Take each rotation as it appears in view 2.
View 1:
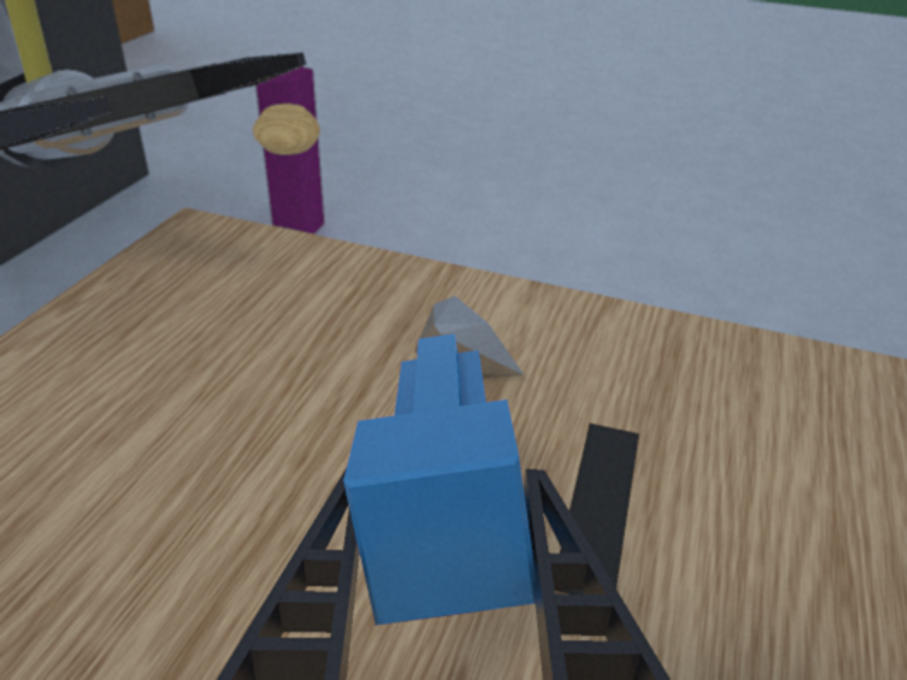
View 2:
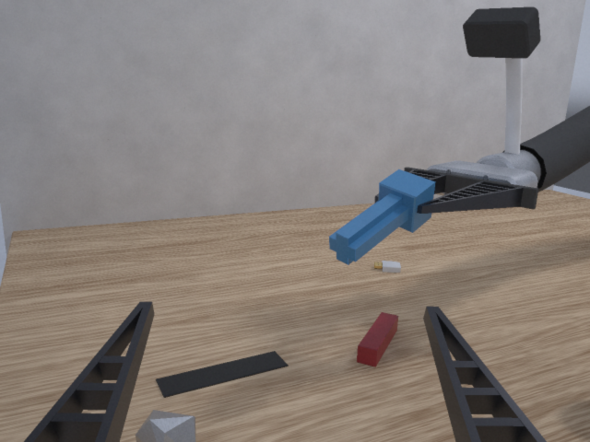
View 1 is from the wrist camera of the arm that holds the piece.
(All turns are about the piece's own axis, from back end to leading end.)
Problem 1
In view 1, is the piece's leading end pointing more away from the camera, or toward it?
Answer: away
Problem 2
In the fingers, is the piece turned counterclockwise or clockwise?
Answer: clockwise
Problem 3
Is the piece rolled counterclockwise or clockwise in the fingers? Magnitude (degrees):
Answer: clockwise, 10.0°
